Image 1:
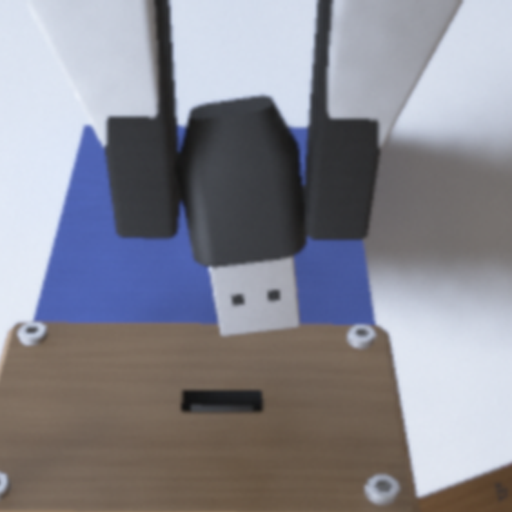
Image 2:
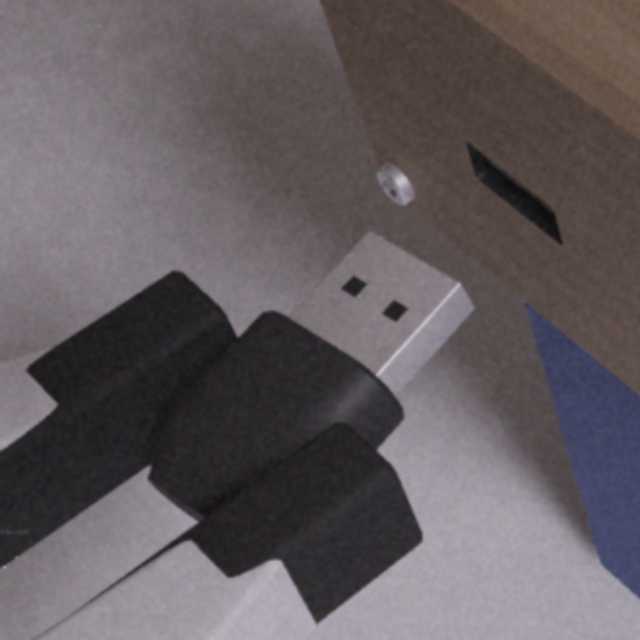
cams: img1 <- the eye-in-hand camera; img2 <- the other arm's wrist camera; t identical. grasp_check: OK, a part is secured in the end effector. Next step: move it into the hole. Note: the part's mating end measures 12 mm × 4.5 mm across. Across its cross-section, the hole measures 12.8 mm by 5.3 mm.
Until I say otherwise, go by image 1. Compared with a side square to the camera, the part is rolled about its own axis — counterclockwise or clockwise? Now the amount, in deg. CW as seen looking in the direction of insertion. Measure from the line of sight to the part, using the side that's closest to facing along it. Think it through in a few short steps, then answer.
Across its tip, its midline runs from (221, 329) to (299, 320)
Square to the camera, that would run from (221, 330) to (299, 318)
So it's rolled about 4° clockwise
Answer: 4° clockwise
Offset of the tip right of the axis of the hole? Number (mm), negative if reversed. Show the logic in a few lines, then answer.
Tip at (260, 324), hole at (222, 401)
Gap along the axis ≈ 8.2 mm
Pushed straight in, it lands at (259, 366)
Its miss has a component of 36.9 px right
Scale that way ≈ 6.3 px/mm
Offset = 36.9 / 6.3 = 5.9 mm
Answer: 5.9
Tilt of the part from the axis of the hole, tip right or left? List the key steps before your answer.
Tip at (260, 324)
30 mm back along its center line: (231, 111)
If it were straight, that would be at (266, 123)
The difference has a component of 35.3 px left
At about 8.07 px/mm, that's 35.3 / 8.07 = 4.4 mm
Its tail end leans asin(4.4 / 30) = 8° that way, so its tip points right
Answer: right
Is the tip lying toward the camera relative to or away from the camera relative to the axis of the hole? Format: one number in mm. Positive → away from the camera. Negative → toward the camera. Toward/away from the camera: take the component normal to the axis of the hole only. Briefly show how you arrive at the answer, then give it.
Image 1: tip at (260, 324), hole at (222, 401)
Image 2: tip at (423, 267), hole at (514, 193)
Let g be the gap along the axis, d the offset away from image 1's camera, and s the offset to the right in image 1
s ≈ 5.9 mm
In image 1 it looks 11.4 mm out along the axis: 0.73 g + 0.69 d - 0.02 s = 11.4
In image 2 it looks 0.9 mm across the axis (down is positive): 0.65 d - 0.76 s = 0.9
Solving: g = 7.9 mm, d = 8.3 mm
Answer: 8.3
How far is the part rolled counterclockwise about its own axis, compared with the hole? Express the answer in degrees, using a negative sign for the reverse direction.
0
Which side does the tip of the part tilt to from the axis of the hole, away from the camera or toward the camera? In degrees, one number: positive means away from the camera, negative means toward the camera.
-8
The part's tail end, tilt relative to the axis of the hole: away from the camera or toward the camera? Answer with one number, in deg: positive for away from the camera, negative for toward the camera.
8
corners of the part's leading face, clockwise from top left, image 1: (222, 321), (299, 312), (300, 327), (221, 336)
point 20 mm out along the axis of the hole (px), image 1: (219, 291)
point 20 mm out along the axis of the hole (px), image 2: (335, 318)
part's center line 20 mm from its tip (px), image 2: (277, 426)
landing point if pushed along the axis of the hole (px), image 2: (491, 220)
